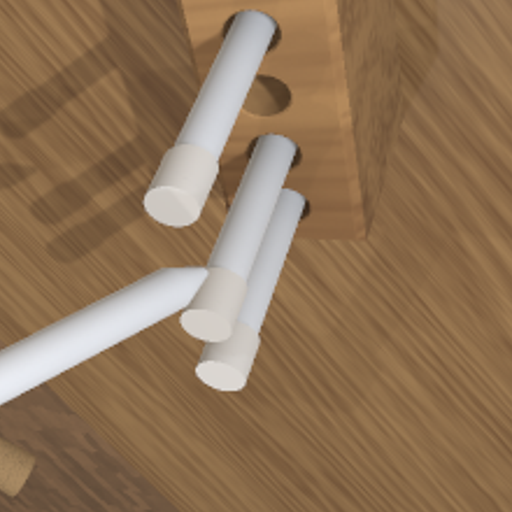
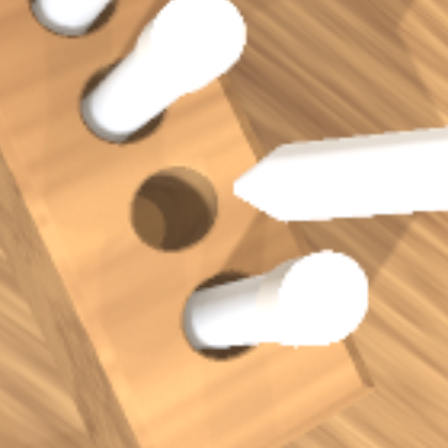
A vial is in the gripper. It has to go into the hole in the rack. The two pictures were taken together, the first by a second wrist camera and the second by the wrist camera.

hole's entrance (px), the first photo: (262, 97)
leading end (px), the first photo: (203, 271)
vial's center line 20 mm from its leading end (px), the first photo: (126, 312)
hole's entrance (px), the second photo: (176, 207)
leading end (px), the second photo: (240, 186)
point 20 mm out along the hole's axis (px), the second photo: (202, 194)
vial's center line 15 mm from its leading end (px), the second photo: (334, 178)
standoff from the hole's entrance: 58.4 mm
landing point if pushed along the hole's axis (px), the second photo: (156, 226)
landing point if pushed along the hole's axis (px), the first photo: (277, 92)
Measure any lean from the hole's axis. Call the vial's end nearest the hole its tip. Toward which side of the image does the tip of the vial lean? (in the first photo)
Right
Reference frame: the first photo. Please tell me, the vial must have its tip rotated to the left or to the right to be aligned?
To the left.
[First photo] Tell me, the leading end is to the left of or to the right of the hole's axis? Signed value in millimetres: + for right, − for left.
2.7
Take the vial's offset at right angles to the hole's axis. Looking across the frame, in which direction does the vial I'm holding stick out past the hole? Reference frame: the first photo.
To the right.
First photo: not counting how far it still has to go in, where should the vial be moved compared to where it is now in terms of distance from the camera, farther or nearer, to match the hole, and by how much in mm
farther, 2.5 mm
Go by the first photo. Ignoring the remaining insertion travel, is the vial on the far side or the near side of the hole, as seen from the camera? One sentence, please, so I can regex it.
It is on the near side.
